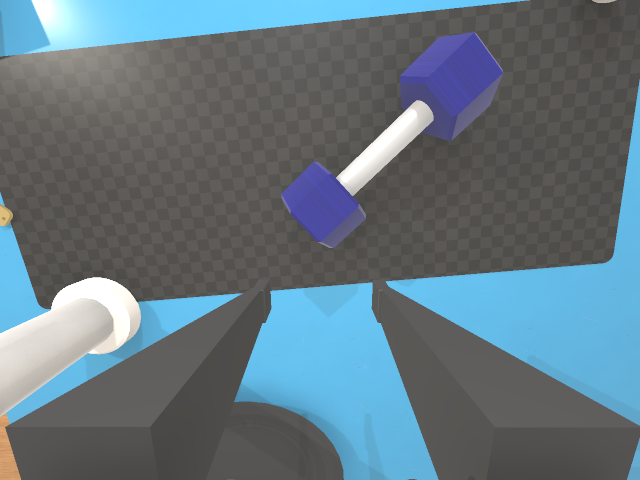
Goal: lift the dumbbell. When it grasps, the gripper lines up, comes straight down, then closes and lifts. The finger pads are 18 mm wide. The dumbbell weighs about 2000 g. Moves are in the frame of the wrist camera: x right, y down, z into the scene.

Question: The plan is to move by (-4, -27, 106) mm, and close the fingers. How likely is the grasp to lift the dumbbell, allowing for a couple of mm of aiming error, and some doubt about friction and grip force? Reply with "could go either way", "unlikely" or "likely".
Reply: unlikely

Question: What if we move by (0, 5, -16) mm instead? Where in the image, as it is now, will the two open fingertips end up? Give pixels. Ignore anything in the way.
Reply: (265, 309) and (377, 309)

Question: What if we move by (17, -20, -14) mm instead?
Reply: (294, 266) and (405, 266)
